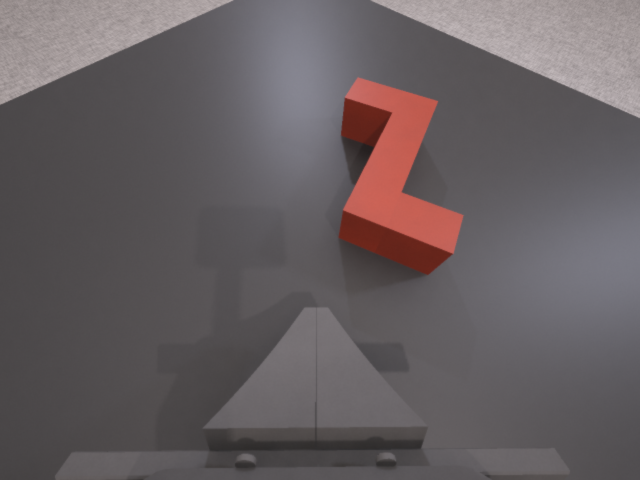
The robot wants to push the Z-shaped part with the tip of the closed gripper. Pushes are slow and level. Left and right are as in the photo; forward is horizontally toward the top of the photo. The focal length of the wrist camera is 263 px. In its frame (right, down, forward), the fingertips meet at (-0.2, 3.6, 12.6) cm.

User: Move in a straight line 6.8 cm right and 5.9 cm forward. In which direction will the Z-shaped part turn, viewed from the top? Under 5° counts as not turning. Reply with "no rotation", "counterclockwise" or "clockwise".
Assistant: counterclockwise
